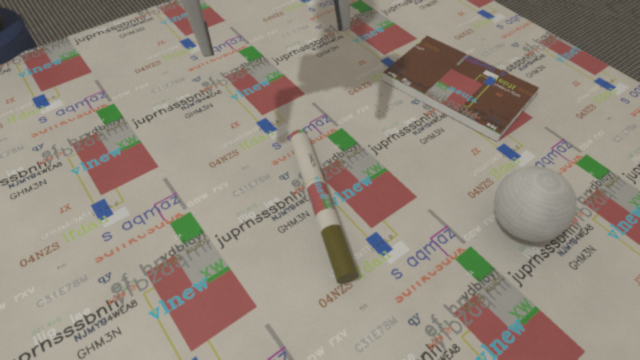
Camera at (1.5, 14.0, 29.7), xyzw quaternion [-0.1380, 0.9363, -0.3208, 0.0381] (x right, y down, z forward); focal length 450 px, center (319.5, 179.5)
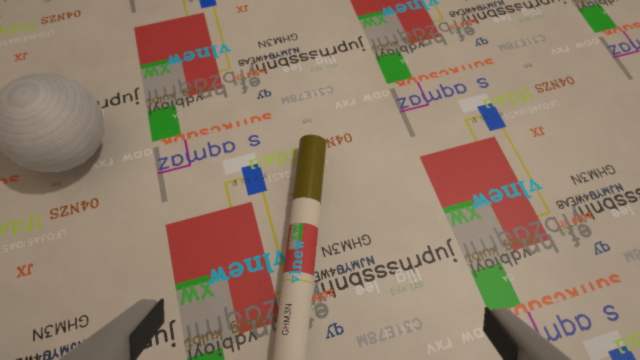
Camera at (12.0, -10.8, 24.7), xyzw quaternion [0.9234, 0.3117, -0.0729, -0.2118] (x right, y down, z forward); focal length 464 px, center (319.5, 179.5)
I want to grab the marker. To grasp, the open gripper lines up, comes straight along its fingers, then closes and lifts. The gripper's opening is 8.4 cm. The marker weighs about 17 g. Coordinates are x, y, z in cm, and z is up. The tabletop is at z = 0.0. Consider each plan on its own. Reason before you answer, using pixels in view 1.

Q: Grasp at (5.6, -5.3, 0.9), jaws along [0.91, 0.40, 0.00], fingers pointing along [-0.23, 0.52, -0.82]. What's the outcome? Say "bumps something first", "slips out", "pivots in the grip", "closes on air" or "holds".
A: Open fingertips: (279, 211) and (387, 201)
Their height above the table: 0.9 cm
Way in: clear.
The fingers overlap it by 1.0 cm from their tips.
Width at the pads: 1.6 cm
Once gripped, the pads press on it about 15° from head-on.
Weight: about 17 g
Center of mass: (320, 199)
The pads can hold that.
Answer: holds

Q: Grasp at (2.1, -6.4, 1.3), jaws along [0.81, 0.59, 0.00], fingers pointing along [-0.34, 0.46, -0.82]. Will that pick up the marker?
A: Open fingertips: (330, 218) and (430, 188)
Their height above the table: 1.3 cm
Way in: a finger hits the marker at (327, 211).
Answer: No
